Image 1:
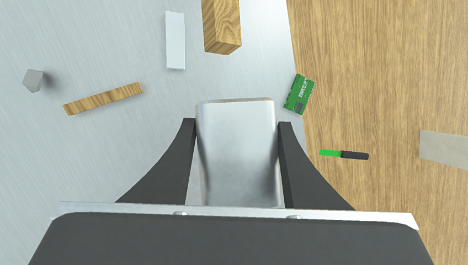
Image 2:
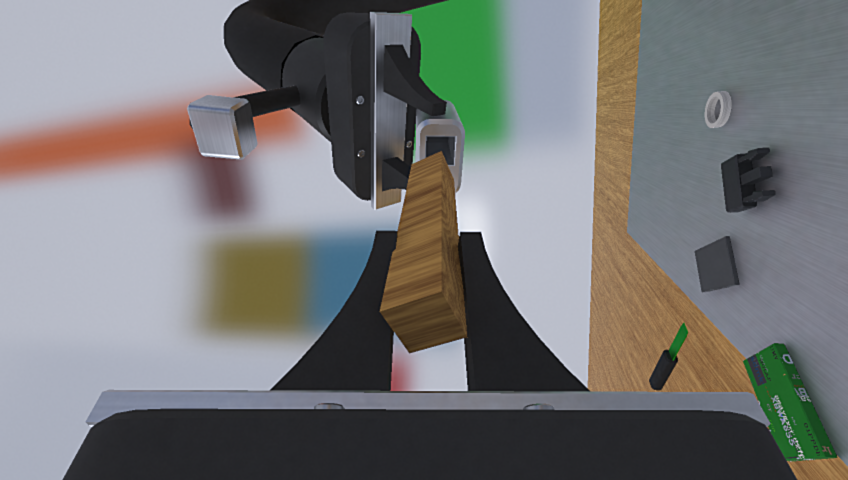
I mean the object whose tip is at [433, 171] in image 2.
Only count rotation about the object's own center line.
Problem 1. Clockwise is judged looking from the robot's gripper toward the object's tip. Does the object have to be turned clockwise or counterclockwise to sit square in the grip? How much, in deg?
clockwise, 26°
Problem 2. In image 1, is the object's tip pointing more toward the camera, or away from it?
toward
